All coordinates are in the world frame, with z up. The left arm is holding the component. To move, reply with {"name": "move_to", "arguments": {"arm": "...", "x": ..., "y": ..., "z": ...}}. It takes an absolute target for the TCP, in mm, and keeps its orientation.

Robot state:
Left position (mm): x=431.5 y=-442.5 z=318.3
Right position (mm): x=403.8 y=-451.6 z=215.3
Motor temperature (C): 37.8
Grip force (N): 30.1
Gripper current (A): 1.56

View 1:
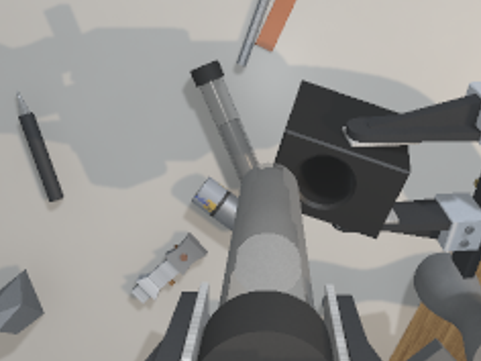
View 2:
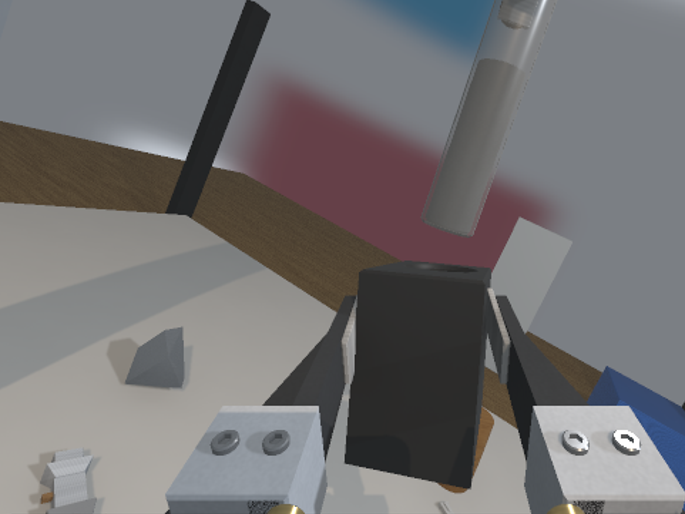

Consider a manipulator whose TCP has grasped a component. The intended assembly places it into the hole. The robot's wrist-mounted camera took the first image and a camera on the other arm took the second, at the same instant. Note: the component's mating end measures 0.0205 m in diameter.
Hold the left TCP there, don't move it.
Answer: {"name": "move_to", "arguments": {"arm": "left", "x": 431.5, "y": -442.5, "z": 318.3}}
